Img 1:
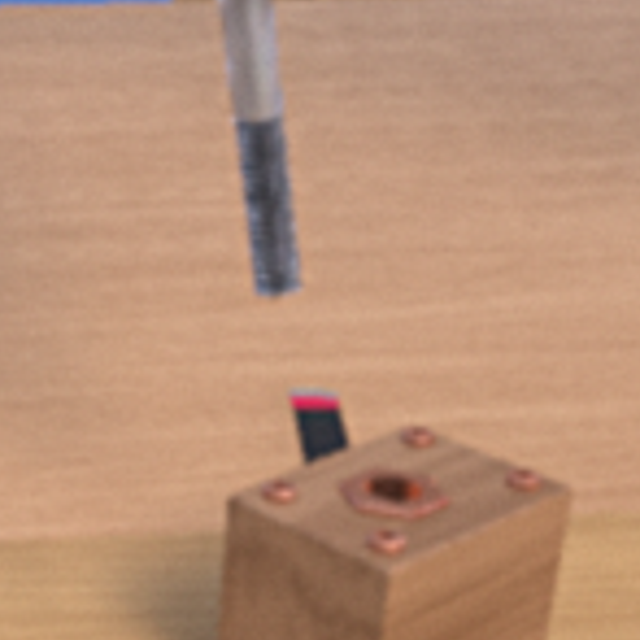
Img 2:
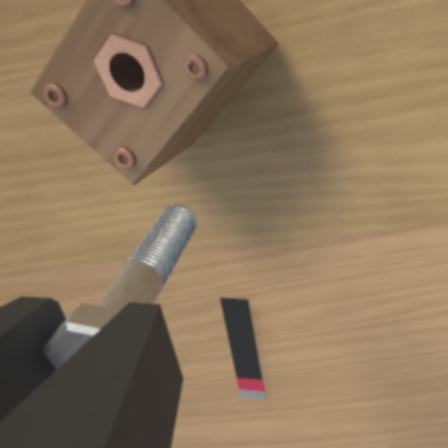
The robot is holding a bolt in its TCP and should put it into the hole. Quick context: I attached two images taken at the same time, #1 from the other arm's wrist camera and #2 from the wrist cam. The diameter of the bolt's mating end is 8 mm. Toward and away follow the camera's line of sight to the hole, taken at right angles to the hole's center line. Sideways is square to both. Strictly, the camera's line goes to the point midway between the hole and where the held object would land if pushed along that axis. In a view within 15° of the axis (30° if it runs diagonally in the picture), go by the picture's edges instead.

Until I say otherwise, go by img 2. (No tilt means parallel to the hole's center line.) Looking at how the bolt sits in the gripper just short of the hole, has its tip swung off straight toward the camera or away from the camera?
Its tip has swung 9.3° away from the camera.

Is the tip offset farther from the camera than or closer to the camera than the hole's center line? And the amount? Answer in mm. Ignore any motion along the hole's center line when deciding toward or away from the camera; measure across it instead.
2.3 mm closer

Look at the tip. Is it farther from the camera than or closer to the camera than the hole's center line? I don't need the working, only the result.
closer

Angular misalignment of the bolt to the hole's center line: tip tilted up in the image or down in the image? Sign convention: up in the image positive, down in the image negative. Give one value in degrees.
5.4

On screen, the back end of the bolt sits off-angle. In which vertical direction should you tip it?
Up

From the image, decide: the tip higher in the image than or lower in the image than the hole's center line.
lower
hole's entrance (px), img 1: (393, 489)
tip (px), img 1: (278, 289)
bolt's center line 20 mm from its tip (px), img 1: (264, 166)
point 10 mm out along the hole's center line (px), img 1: (401, 428)
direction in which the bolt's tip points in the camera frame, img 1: [0.17, 0.88, 0.45]
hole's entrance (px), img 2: (127, 72)
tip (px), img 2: (179, 220)
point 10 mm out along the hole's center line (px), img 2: (103, 81)
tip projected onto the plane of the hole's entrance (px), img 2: (217, 186)
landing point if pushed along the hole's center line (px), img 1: (268, 415)

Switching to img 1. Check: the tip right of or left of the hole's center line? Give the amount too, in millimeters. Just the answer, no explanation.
20.7 mm left

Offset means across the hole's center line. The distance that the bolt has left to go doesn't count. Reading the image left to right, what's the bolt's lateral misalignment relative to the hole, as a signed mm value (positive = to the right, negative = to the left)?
-20.7 mm
